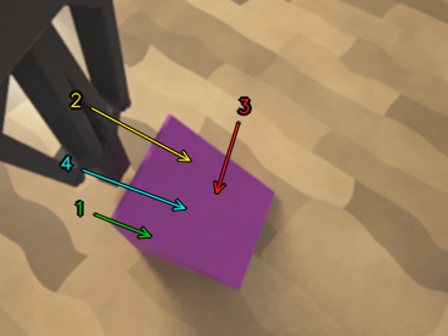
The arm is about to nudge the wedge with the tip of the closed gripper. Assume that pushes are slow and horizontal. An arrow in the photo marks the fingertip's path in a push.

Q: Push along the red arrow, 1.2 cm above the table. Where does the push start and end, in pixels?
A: From [238, 123] to [216, 192]

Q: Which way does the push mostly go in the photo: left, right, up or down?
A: down

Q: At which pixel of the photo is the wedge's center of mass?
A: [190, 204]

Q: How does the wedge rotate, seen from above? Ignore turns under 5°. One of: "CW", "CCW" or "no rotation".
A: CW
